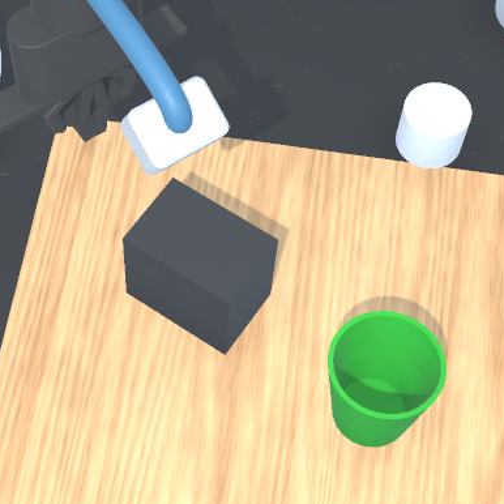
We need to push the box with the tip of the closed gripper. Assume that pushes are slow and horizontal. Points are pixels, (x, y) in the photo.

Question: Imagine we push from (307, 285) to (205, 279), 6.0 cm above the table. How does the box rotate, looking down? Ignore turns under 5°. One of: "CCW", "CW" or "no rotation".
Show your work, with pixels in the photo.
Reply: In the photo, it goes mostly left.
The center of mass is at (199, 267). Projected to the push's height, it's at (199, 252).
The push's line passes below the center of mass.
Pushing left, below the center of mass, turns it clockwise.
Answer: CW
